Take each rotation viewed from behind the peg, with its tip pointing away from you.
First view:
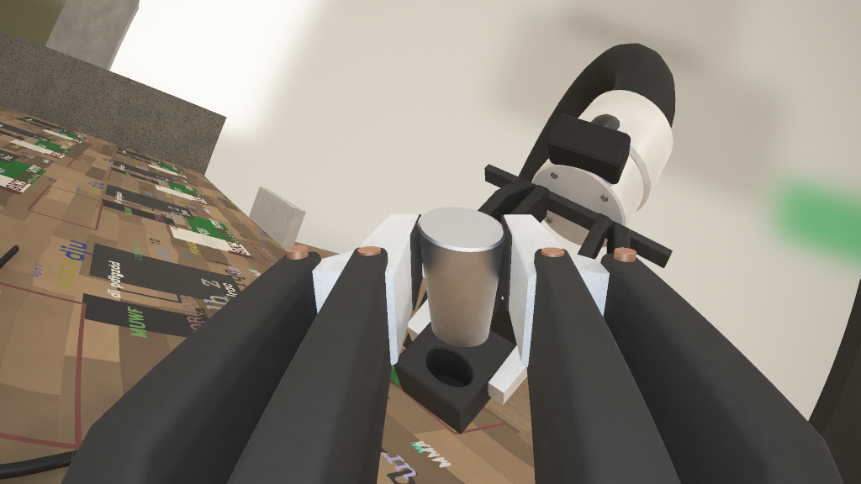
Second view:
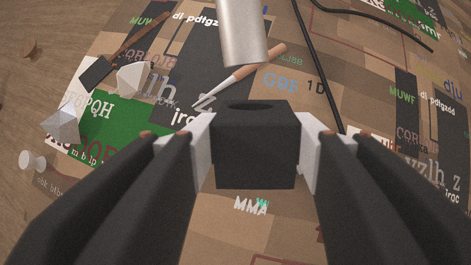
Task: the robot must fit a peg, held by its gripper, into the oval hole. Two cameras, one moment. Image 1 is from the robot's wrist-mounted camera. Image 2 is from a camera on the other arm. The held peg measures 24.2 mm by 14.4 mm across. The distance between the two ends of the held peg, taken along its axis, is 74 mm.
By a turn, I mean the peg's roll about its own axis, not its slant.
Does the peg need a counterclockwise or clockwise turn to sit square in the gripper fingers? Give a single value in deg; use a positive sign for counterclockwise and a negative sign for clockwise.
12
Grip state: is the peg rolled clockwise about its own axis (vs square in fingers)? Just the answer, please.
Yes
